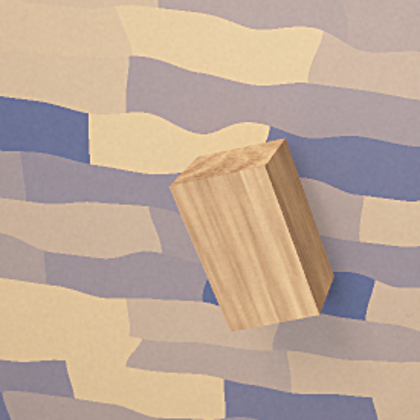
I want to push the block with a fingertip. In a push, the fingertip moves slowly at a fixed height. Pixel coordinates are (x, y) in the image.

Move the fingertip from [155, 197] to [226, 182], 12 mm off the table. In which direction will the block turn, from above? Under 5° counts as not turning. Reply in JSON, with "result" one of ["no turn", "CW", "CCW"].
{"result": "CW"}
